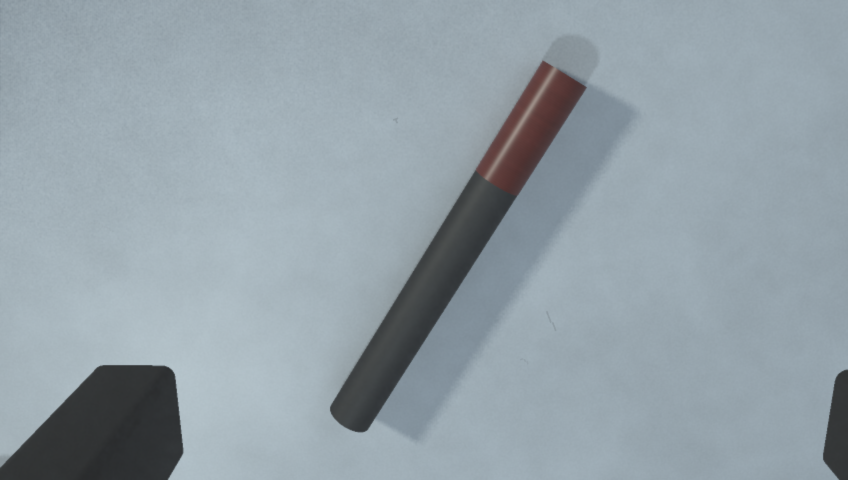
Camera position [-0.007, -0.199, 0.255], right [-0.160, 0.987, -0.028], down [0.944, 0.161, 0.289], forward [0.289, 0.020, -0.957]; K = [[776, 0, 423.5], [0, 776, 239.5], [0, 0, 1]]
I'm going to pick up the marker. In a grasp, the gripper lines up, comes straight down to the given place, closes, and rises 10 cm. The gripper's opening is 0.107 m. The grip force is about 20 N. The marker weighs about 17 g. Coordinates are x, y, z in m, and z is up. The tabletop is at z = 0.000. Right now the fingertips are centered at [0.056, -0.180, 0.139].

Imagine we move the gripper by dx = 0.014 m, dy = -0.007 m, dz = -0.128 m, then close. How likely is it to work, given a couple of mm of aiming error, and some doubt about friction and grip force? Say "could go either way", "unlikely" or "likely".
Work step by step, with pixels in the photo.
Open fingertips: [284, 252] and [608, 252]
Their height above the table: 0.011 m
Way in: clear.
The fingers overlap it by 0.005 m from their tips.
They meet a corner or a slope.
That's too steep for friction to hold.
Answer: unlikely

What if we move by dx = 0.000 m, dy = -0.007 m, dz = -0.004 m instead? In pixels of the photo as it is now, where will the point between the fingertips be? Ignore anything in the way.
[457, 393]

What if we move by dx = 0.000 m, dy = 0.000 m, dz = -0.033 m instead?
[489, 331]

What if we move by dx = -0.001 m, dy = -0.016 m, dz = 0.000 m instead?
[407, 389]

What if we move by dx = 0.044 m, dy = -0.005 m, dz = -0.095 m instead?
[435, 381]

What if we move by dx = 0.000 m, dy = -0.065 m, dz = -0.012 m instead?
[137, 321]

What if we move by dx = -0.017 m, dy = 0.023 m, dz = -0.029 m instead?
[619, 280]

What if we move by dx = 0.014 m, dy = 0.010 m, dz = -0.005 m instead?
[536, 471]

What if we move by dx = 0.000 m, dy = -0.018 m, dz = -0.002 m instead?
[392, 387]
